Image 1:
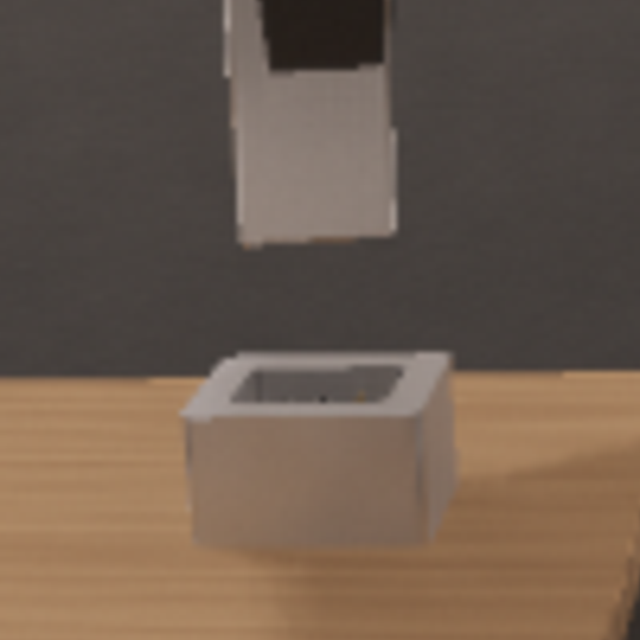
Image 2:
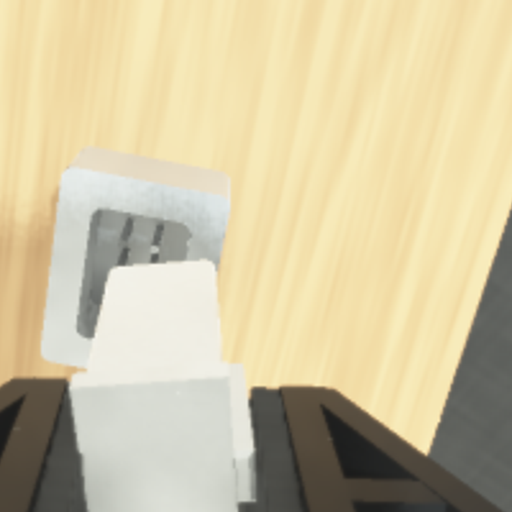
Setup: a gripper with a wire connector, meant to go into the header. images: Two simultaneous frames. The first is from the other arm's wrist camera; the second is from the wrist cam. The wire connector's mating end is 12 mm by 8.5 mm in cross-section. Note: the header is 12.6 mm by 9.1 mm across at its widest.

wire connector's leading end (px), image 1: (316, 229)
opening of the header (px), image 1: (317, 384)
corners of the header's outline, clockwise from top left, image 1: (252, 367), (407, 365), (386, 402), (225, 404)
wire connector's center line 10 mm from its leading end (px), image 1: (309, 101)
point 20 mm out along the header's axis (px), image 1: (296, 132)
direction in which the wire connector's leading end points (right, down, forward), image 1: [0.07, 0.94, 0.33]
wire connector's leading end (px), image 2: (167, 333)
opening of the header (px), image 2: (131, 282)
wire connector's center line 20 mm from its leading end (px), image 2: (161, 450)
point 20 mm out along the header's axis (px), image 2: (106, 364)
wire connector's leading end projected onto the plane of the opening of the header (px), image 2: (175, 290)
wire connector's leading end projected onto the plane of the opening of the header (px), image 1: (327, 368)
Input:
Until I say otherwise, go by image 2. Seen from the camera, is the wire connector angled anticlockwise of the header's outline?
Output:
Yes
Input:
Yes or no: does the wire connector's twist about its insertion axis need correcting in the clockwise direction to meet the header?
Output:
Yes
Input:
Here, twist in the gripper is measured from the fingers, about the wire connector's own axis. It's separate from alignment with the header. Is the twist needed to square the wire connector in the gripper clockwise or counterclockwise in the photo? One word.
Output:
clockwise
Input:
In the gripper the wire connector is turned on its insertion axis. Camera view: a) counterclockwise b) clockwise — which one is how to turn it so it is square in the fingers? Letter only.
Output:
b
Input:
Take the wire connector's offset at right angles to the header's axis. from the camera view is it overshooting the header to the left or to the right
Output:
to the right
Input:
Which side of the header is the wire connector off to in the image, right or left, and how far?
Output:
Right, 4 mm
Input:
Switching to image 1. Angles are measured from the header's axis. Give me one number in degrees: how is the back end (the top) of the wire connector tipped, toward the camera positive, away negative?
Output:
-2°
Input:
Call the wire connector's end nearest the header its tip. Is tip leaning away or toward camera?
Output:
toward
